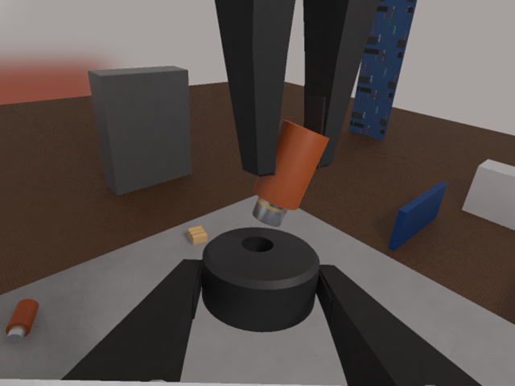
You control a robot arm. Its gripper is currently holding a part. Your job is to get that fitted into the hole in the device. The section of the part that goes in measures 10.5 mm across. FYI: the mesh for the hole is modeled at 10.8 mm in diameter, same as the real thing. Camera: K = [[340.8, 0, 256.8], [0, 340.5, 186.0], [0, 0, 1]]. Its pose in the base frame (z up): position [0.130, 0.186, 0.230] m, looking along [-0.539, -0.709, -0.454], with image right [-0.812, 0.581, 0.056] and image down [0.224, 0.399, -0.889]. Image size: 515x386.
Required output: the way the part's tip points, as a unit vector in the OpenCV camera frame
[-0.38, 0.90, 0.22]

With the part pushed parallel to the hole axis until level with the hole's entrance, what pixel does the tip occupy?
(264, 240)

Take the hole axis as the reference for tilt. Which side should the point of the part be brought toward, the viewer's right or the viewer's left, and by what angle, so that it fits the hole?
The viewer's right, 18°

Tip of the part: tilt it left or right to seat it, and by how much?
Right by 18°

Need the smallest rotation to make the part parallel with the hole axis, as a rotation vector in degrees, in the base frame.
[7, 17, 3]

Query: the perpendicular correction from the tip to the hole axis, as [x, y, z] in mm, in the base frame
[3.4, 0.7, 0.4]

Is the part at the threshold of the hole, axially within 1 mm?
No

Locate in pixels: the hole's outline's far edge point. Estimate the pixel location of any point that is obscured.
(258, 236)

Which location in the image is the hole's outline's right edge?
(273, 245)

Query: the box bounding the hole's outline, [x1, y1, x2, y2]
[241, 236, 273, 252]

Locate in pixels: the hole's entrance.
(257, 244)

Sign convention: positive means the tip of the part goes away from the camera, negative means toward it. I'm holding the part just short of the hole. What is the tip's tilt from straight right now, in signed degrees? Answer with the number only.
-5

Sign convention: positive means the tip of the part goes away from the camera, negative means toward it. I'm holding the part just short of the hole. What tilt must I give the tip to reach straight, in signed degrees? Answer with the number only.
5

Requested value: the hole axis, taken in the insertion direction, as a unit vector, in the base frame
[0.10, 0.12, -0.99]

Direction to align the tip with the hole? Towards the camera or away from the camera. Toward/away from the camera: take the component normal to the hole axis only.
Towards

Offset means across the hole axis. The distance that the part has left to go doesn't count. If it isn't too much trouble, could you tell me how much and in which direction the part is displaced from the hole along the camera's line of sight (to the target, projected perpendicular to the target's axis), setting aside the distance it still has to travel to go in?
3 mm away from the camera
